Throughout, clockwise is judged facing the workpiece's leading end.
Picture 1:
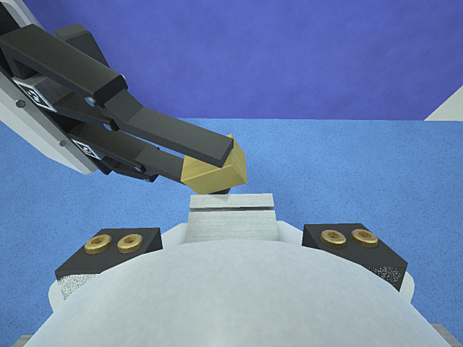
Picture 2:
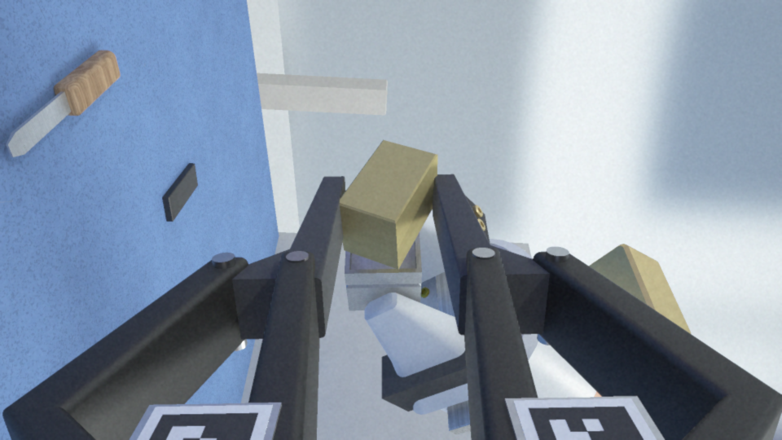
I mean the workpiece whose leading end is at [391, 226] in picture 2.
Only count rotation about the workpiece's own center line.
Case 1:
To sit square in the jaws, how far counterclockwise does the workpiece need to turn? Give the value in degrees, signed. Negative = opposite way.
-26.1

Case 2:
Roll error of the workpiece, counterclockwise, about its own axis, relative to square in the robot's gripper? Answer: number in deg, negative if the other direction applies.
26.1
